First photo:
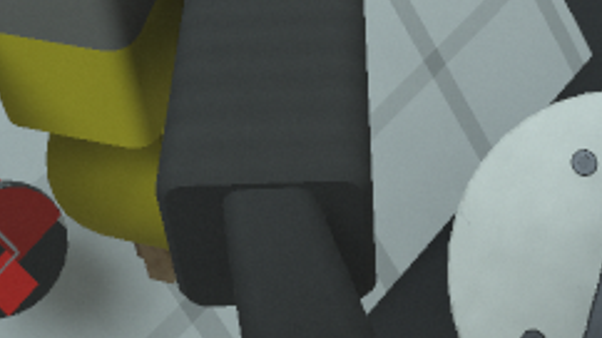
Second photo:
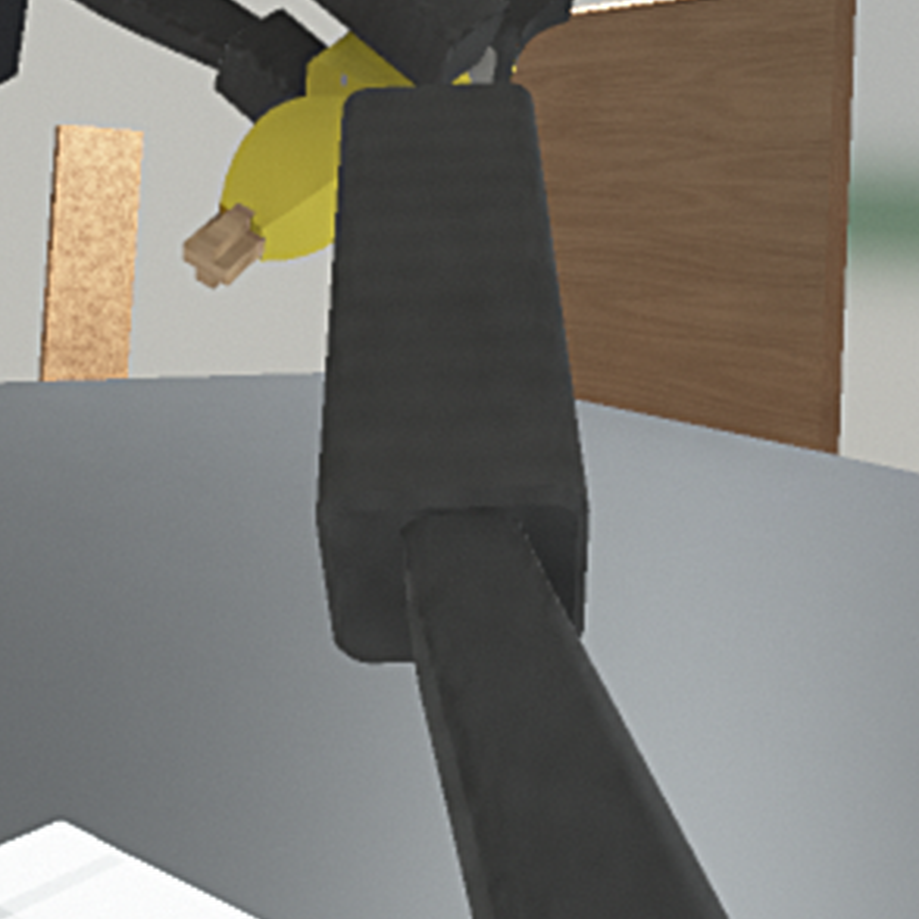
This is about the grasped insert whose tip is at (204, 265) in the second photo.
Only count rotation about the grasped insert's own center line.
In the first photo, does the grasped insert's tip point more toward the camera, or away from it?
Away
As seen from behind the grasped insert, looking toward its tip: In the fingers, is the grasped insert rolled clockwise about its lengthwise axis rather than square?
Yes
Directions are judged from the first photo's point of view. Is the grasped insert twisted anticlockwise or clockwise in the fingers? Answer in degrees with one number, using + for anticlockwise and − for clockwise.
-14
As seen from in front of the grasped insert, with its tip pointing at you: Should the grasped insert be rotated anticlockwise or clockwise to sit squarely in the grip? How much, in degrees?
Clockwise, 14 degrees
